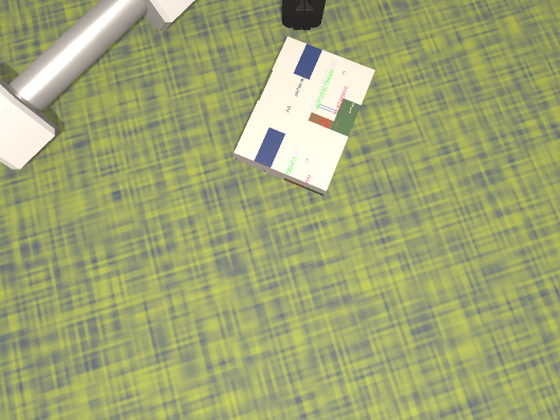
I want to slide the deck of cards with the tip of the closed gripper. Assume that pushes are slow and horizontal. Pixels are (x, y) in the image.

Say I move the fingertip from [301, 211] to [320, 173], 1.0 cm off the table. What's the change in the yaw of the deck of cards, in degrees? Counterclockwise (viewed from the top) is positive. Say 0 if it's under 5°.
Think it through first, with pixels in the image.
In the image, it goes mostly up.
The center of mass is at [305, 115].
The push's line passes right of the center of mass.
Pushing up, right of the center of mass, turns it counterclockwise.
Answer: 14
